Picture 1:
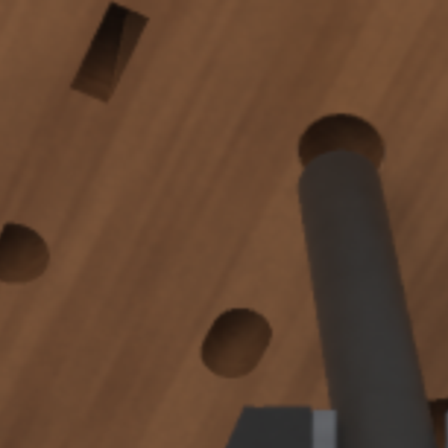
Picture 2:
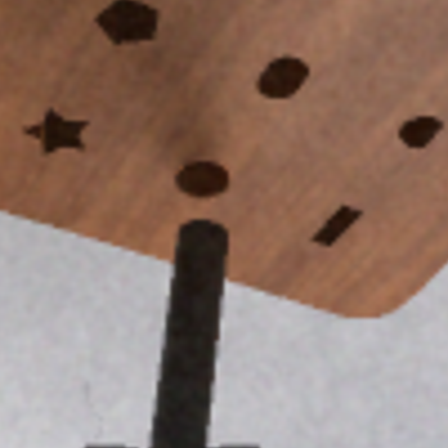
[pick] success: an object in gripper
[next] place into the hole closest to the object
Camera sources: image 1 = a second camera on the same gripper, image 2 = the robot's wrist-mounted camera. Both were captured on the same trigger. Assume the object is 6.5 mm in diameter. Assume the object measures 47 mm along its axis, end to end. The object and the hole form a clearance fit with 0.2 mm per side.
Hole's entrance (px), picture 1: (341, 152)
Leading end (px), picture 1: (339, 187)
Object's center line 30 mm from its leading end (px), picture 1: (379, 408)
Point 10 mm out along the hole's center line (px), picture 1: (339, 216)
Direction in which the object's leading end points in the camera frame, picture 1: [-0.11, -0.57, 0.82]
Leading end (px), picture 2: (203, 236)
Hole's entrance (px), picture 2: (202, 180)
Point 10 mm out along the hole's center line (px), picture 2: (203, 241)
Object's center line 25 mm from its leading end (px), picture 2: (183, 404)
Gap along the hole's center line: 8.0 mm
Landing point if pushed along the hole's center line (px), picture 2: (202, 187)
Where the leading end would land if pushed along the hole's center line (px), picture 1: (340, 137)
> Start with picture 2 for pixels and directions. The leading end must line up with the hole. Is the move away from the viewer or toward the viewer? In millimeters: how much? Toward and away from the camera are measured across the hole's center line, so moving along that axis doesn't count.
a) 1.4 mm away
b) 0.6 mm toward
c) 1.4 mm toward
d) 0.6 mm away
c
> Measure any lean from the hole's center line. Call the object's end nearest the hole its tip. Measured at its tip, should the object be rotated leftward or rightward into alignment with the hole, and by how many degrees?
Leftward, 6°
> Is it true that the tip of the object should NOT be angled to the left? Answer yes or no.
no
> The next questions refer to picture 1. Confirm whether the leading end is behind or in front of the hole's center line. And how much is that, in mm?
In front, 1.4 mm
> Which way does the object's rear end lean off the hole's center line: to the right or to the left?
Right
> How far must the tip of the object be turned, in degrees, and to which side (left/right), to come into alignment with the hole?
6 degrees, right
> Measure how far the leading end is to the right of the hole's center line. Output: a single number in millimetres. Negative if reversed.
0.0
